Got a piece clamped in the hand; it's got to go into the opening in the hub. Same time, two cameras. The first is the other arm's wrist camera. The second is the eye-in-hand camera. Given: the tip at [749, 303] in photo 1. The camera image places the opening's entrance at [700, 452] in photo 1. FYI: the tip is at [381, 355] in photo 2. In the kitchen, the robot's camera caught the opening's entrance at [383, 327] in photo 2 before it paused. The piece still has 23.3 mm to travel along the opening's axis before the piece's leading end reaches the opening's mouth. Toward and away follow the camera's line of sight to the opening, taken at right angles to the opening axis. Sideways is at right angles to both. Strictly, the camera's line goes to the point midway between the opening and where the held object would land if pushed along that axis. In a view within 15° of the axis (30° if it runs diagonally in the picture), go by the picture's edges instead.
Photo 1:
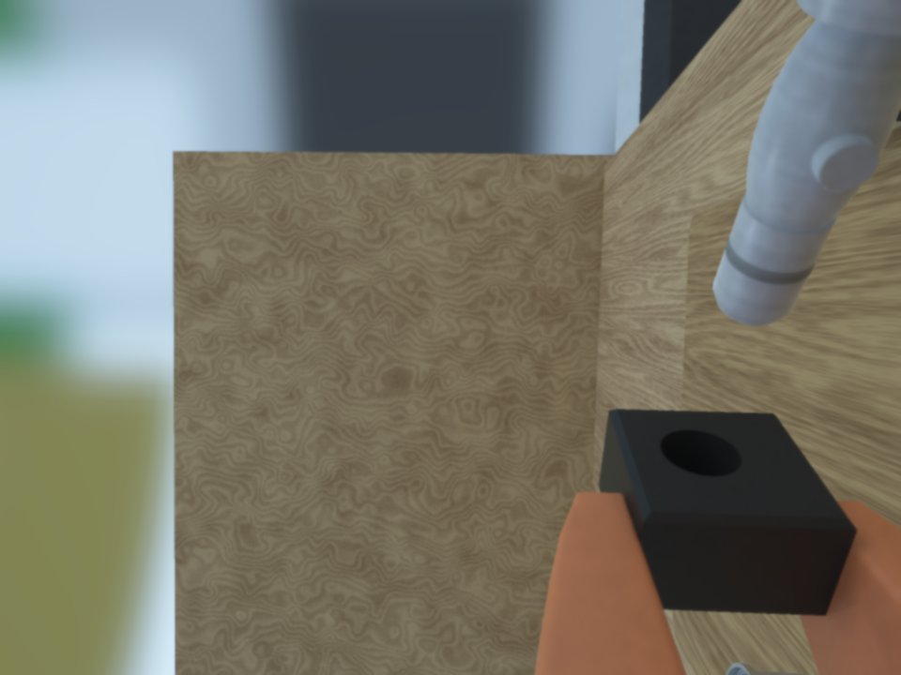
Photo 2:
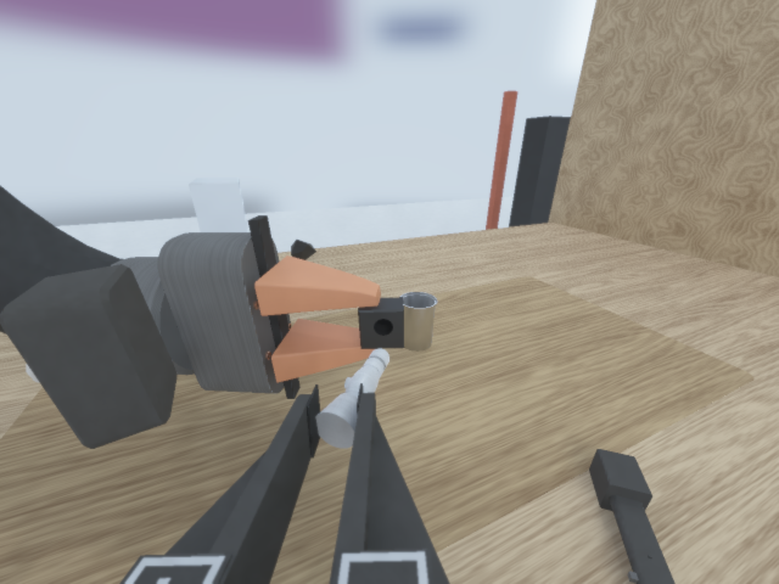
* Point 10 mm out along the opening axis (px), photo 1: [713, 391]
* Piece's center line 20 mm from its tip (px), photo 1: [807, 163]
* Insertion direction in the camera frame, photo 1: [-0.01, 0.89, 0.45]
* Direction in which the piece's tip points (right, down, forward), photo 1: [0.03, 0.69, 0.72]
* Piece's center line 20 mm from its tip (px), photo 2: [365, 380]
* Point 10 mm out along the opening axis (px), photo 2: [383, 337]
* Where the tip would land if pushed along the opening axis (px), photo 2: [382, 330]
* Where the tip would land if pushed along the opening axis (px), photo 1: [714, 455]

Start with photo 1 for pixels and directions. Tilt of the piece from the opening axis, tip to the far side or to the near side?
Far side

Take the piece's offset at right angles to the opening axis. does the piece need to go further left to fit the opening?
yes

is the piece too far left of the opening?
no

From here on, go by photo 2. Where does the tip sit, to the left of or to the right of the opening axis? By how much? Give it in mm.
0.5 mm left
